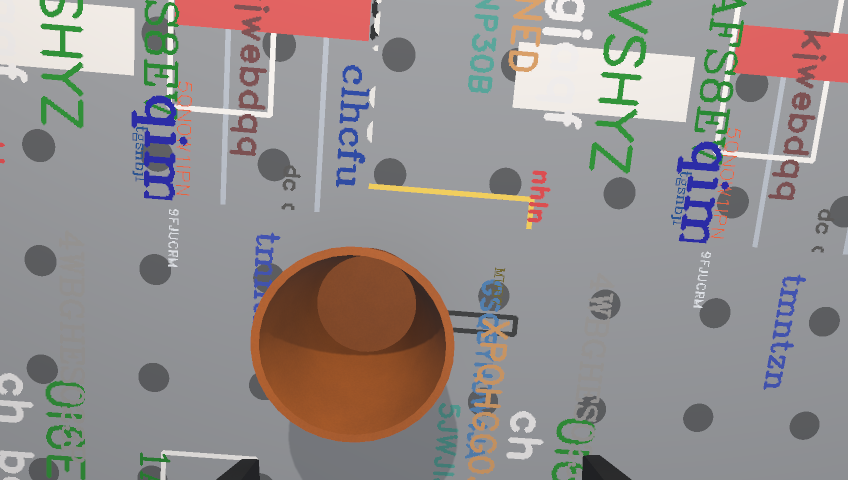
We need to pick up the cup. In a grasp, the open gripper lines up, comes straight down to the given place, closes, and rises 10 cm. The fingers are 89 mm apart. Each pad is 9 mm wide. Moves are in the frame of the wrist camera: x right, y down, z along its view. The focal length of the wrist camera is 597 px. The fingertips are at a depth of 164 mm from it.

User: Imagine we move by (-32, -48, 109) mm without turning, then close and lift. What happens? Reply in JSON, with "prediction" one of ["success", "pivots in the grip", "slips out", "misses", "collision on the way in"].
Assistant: {"prediction": "success"}

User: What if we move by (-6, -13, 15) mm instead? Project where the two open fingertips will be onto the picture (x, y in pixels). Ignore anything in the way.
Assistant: (252, 411) and (548, 408)

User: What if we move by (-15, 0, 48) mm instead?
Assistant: (254, 419) and (504, 416)

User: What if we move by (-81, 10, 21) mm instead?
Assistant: (18, 477) and (304, 474)

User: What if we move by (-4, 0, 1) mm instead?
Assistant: (245, 471) and (566, 467)
